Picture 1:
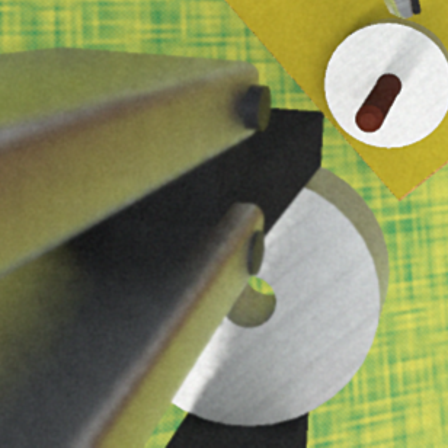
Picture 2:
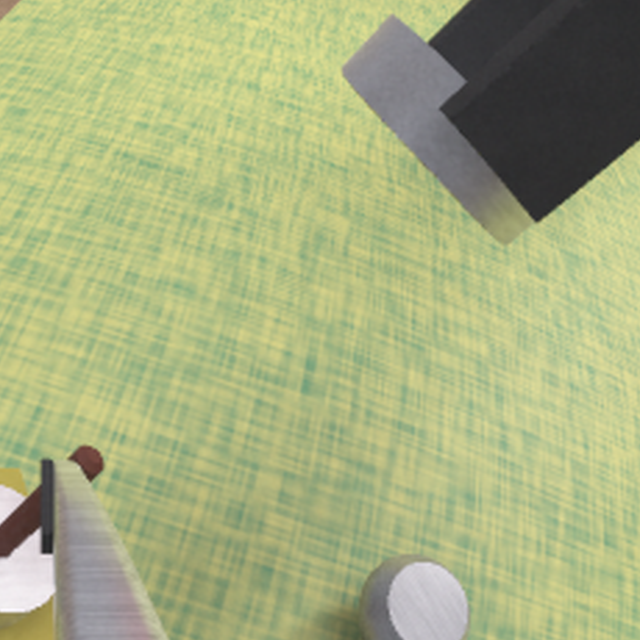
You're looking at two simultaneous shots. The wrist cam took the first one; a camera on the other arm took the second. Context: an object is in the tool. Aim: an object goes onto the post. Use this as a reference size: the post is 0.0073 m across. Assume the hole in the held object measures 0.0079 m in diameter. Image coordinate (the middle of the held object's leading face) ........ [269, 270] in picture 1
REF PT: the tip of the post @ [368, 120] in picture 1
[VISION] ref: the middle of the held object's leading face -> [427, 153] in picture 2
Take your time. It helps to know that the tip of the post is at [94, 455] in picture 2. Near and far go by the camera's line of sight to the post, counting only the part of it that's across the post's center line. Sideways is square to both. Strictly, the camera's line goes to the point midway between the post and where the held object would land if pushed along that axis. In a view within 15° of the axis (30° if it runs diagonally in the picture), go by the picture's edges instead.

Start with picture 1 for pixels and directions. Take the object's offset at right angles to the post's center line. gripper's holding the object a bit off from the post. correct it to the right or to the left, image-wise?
to the right
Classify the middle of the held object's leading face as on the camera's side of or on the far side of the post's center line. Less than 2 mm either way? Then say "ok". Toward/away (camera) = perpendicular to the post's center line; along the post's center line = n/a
Far side
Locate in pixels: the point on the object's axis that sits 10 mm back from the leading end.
[253, 294]
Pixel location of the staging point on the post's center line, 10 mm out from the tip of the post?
[362, 130]
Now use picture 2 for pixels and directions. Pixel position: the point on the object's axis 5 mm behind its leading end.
[448, 133]
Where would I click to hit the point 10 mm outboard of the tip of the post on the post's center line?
[121, 429]
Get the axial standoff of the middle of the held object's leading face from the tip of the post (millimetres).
89.4 mm
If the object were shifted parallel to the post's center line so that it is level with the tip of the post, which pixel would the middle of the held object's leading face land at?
[109, 455]
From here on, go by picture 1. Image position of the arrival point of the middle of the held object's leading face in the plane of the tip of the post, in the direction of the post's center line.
[355, 130]
